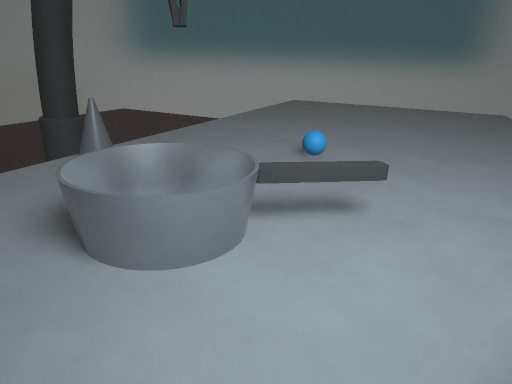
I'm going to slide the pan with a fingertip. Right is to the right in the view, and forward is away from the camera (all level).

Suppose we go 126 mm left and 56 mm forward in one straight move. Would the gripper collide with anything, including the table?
No
